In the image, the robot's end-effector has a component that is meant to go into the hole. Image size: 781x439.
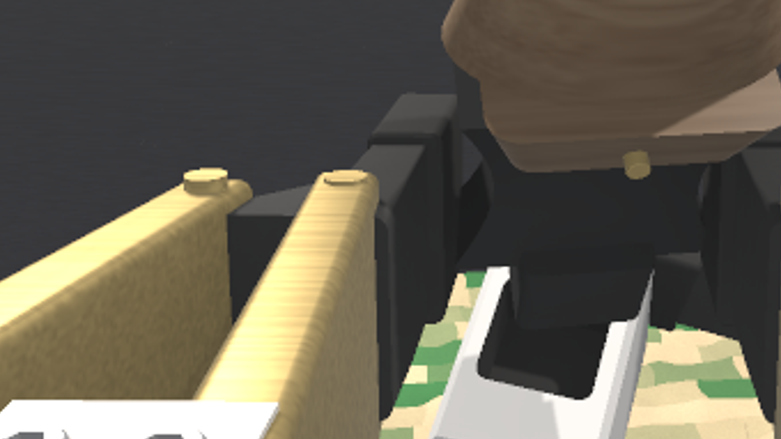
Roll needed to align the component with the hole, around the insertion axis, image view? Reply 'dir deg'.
cw 23.0
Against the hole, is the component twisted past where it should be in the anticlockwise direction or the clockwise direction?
anticlockwise
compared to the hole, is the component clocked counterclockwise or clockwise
counterclockwise
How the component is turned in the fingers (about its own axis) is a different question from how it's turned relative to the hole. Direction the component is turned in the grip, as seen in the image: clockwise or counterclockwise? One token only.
counterclockwise
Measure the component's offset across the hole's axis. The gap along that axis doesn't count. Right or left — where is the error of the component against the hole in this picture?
Right
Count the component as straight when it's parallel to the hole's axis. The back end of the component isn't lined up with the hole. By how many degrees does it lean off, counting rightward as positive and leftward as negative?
+6.7°
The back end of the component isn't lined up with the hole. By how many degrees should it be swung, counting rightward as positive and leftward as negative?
-6.7°
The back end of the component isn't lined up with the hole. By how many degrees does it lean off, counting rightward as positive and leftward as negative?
+6.7°
